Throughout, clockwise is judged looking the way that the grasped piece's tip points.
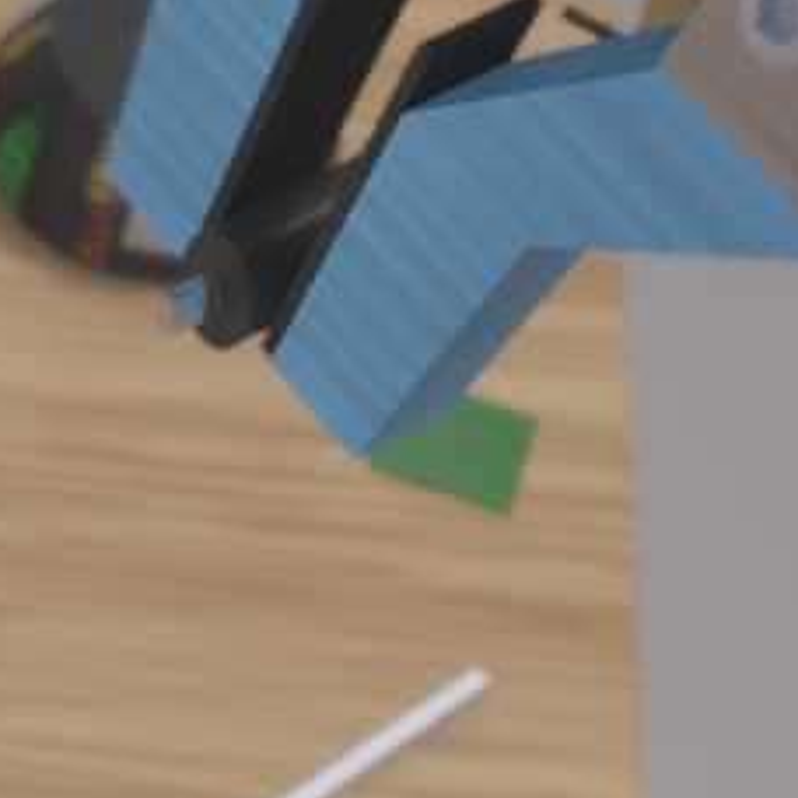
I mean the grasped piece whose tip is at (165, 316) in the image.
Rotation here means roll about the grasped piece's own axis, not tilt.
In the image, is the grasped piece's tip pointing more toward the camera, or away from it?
Toward
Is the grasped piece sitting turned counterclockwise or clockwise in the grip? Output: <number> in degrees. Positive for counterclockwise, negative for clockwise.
-17
